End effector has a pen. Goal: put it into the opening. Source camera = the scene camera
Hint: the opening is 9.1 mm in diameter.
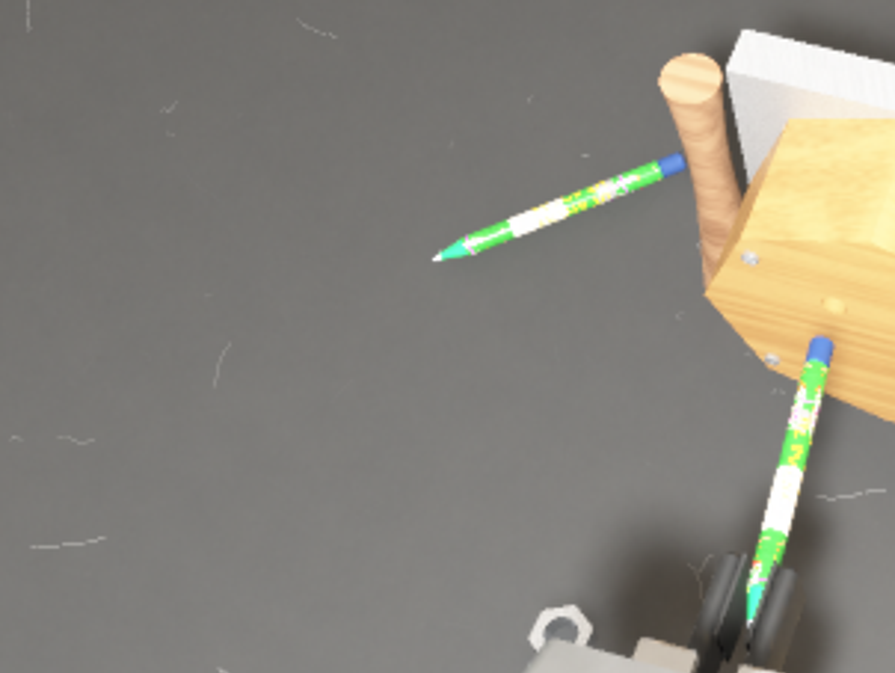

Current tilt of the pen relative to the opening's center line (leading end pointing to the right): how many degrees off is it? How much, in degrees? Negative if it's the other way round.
-5
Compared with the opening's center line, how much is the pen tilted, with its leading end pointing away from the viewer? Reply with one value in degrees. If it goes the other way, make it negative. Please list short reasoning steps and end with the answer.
If it were straight, the pen would be seen about 65° from end-on
It's seen about 53° from end-on
Its tail end leans 65 - 53 = 12° toward the viewer, so its leading end points away from the viewer
Final answer: 12
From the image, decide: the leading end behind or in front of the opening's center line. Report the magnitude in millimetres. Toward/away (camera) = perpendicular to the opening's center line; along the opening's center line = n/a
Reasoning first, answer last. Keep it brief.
Leading end at (822, 341), opening at (834, 305)
Gap along the axis ≈ 12.6 mm
Pushed straight in, it lands at (835, 307)
Its miss has a component of 1.3 px away from the viewer
Scale that way ≈ 1.43 px/mm
Offset = 1.3 / 1.43 = 0.9 mm
Final answer: 0.9 mm behind
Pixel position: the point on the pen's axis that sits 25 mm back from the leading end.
(806, 406)
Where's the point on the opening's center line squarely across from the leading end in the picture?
(821, 340)
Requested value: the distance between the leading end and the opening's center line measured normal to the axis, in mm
1.0
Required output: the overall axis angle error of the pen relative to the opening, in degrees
13
